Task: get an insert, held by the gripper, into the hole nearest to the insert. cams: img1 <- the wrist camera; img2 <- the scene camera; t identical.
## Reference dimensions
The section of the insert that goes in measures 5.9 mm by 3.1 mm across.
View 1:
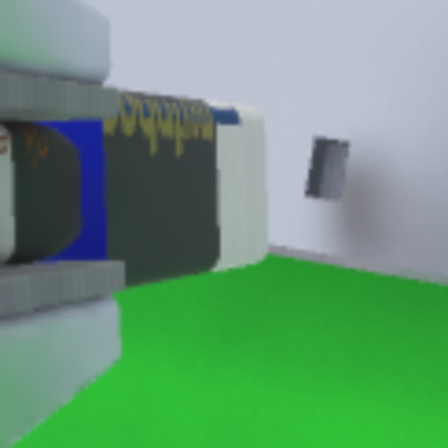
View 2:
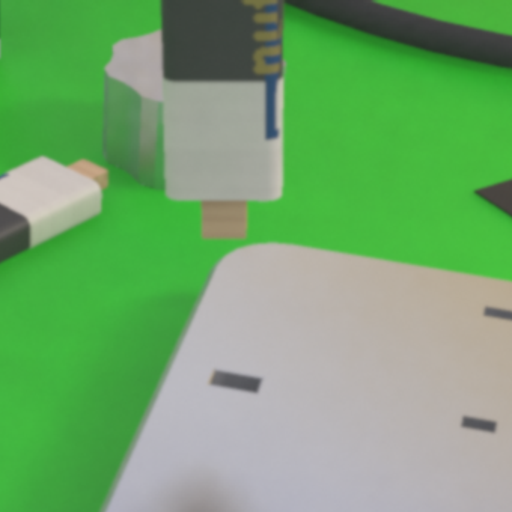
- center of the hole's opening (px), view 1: [326, 168]
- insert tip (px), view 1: [252, 184]
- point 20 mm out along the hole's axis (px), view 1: [283, 154]
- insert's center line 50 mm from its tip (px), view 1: [75, 190]
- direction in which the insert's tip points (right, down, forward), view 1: [0.23, -0.02, 0.97]
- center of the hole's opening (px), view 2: [235, 380]
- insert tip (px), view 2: [224, 233]
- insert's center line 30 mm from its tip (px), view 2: [222, 25]
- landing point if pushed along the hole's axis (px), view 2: [214, 367]
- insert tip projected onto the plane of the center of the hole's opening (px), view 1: [302, 196]

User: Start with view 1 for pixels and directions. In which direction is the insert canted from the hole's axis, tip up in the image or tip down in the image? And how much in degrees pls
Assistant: up, 4.1°

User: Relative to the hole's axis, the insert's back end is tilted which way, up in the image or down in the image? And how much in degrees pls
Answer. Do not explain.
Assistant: down, 4.1°

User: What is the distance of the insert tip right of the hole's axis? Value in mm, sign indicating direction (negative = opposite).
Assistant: -3

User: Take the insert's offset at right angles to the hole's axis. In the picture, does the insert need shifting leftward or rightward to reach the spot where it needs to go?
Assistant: It needs shifting rightward.

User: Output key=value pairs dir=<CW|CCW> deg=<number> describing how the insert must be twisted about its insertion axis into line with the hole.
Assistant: dir=CW deg=11.0

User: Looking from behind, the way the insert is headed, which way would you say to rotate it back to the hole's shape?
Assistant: Clockwise.

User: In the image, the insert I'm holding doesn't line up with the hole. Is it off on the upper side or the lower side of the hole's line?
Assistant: lower

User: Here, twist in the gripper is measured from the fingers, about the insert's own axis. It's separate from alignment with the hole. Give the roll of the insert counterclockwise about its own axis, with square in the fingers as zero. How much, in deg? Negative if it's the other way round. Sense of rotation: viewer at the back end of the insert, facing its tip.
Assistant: 0.0
